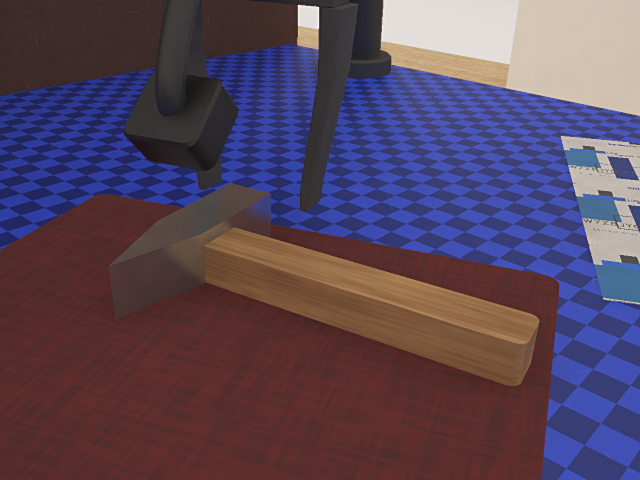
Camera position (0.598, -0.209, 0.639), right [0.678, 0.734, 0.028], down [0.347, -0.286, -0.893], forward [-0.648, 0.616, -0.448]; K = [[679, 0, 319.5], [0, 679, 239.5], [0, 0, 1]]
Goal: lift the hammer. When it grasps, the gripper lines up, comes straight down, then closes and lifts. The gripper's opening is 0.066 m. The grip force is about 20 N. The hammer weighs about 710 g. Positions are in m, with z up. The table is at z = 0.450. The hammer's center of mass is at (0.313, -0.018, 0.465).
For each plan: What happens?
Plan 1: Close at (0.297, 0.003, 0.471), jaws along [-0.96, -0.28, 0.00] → It's held firmly, and lifts cleanly.
